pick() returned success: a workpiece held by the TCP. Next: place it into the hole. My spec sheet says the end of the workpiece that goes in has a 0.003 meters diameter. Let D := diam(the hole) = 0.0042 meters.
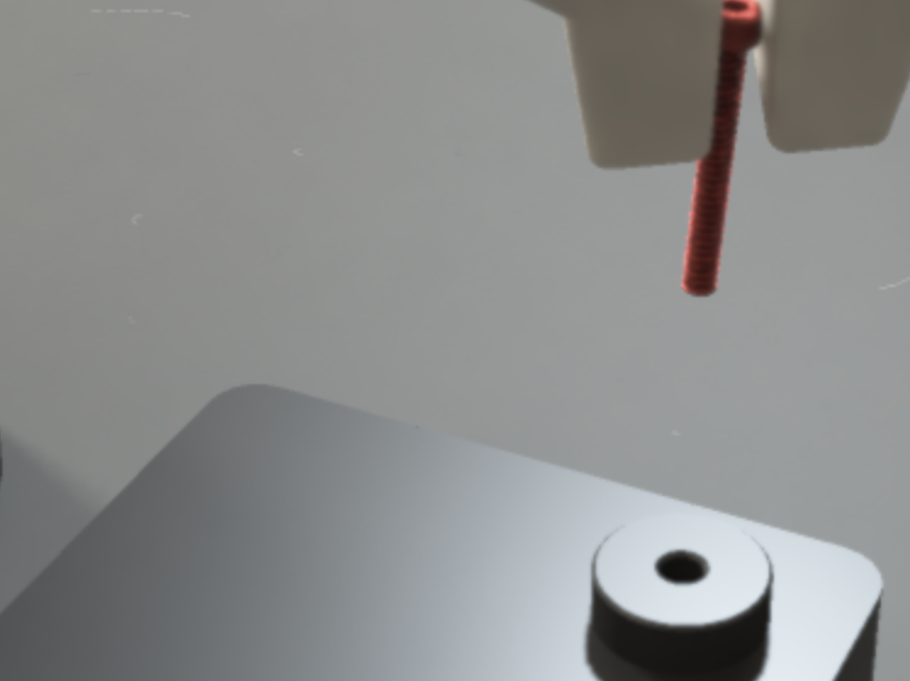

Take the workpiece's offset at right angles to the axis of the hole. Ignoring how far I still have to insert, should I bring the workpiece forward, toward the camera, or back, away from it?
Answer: I should bring it back.

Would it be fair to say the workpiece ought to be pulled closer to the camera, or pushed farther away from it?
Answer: pushed

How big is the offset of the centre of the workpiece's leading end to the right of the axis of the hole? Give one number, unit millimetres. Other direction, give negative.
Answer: 0.5

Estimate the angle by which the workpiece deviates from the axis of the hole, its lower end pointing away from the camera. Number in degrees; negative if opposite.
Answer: -1

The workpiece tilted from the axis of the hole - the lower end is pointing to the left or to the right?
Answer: left

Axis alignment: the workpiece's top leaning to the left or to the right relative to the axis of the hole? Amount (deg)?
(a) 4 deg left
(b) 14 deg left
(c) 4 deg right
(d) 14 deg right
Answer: c

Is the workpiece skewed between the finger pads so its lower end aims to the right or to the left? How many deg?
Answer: 8 deg left
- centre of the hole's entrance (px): (682, 567)
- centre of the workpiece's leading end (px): (698, 288)
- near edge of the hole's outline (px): (681, 582)
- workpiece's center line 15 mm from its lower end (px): (719, 131)
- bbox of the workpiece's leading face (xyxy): [681, 279, 716, 297]
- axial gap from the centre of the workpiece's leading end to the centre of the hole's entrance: 33.8 mm
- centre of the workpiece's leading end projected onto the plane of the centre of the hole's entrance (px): (685, 599)
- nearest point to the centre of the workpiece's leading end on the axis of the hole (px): (694, 258)
